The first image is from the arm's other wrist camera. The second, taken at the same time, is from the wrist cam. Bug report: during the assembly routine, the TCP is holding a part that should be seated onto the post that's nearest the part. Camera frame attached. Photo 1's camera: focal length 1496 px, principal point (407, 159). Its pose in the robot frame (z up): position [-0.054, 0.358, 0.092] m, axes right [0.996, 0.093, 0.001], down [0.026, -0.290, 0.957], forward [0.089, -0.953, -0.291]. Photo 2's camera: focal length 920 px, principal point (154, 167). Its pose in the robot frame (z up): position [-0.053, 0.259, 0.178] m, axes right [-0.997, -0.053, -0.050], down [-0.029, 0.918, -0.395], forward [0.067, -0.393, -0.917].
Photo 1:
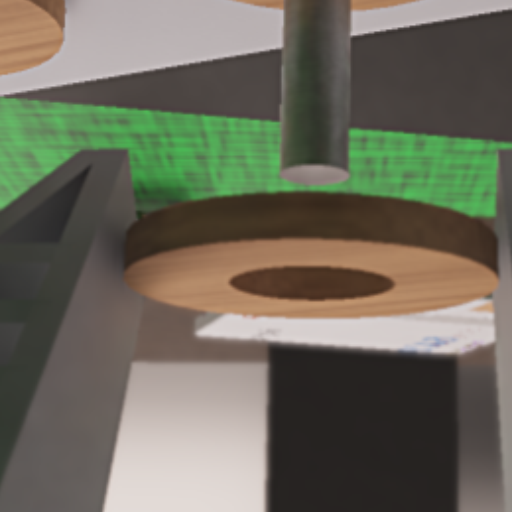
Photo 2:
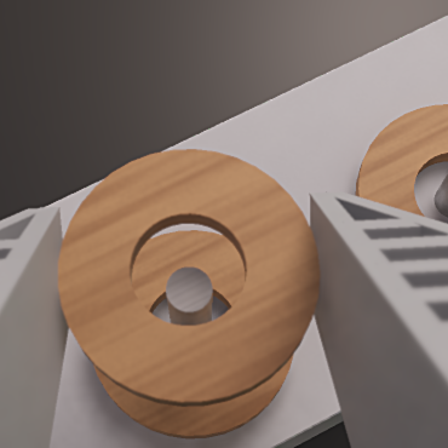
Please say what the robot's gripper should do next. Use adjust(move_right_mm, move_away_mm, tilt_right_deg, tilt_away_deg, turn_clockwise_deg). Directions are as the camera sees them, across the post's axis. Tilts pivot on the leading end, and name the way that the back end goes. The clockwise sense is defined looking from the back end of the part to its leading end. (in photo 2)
adjust(0.0, 0.1, 0, 0, 0)
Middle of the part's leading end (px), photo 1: (313, 240)
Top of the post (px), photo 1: (314, 175)
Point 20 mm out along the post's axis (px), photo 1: (310, 388)
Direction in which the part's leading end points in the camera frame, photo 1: [0.00, -0.96, 0.29]
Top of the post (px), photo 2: (189, 289)
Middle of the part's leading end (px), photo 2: (188, 277)
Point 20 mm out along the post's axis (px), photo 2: (186, 243)
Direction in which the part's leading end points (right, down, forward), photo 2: [0.05, 0.40, 0.92]
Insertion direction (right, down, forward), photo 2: [0.05, 0.40, 0.92]
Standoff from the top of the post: 6.3 mm
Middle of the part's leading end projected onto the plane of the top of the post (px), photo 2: (189, 290)
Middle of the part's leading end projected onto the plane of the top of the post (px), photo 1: (314, 174)
